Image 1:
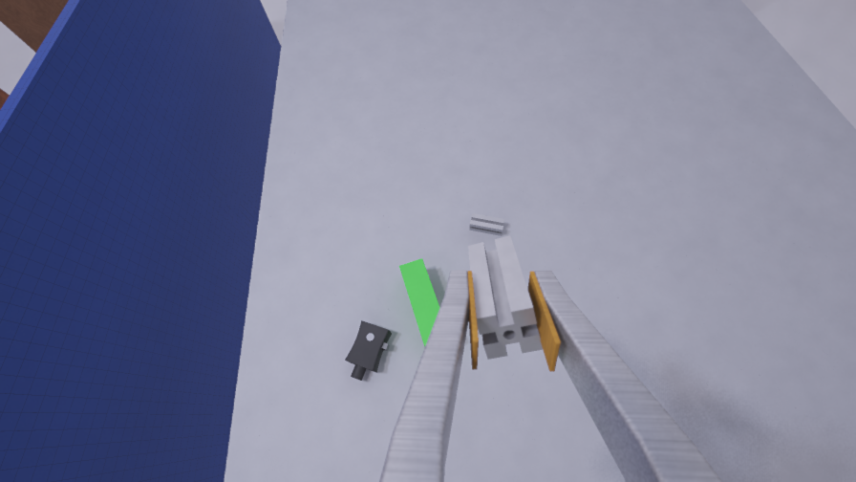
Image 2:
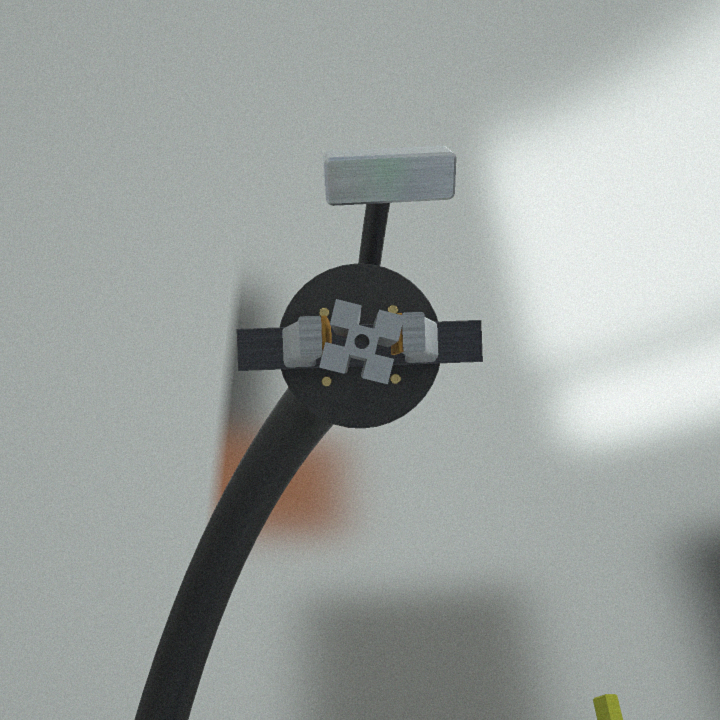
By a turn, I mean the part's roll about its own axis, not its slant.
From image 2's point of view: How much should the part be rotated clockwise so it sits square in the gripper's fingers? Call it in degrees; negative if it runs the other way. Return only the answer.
-16.0
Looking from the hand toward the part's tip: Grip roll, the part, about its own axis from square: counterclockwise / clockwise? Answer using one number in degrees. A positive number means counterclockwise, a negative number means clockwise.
16.0
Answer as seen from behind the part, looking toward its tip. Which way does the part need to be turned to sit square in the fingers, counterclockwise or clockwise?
Clockwise
